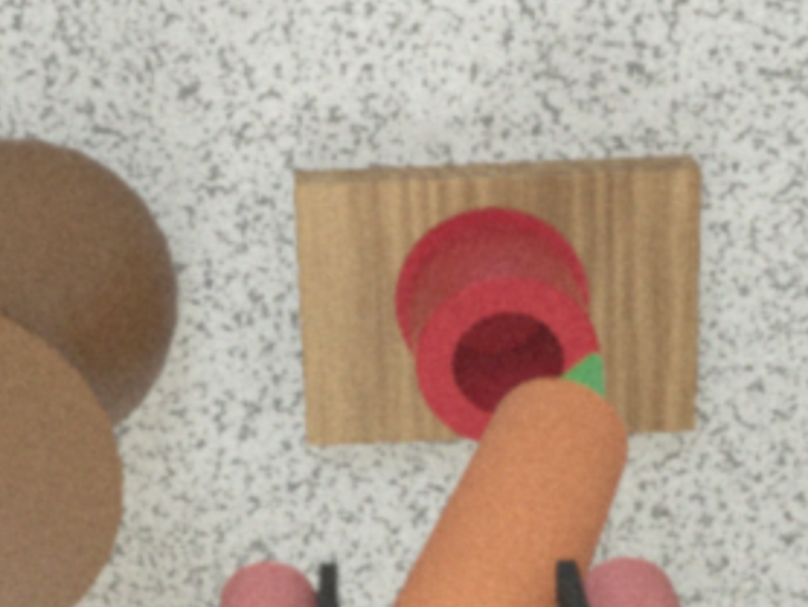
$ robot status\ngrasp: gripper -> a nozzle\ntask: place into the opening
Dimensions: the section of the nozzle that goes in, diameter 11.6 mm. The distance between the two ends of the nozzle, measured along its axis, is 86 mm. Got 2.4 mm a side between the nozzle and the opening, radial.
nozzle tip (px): (594, 361)
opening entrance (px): (508, 364)
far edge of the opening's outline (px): (524, 412)
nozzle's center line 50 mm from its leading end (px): (509, 553)
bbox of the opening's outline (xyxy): [452, 311, 564, 415]
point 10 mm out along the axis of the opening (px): (515, 393)
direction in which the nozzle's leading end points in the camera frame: [0.33, -0.29, 0.90]
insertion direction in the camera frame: [0.01, -0.29, 0.96]
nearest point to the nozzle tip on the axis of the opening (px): (520, 410)
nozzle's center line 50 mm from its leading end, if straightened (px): (670, 556)
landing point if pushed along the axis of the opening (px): (577, 317)
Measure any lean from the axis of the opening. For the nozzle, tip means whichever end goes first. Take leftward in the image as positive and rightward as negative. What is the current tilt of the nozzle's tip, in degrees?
-19°
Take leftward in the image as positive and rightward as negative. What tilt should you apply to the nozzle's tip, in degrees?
19°
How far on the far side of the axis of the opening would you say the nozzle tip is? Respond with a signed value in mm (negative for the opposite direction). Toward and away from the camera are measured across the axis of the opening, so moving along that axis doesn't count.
-3.9
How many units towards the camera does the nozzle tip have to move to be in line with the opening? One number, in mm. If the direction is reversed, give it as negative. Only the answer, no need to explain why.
-3.9
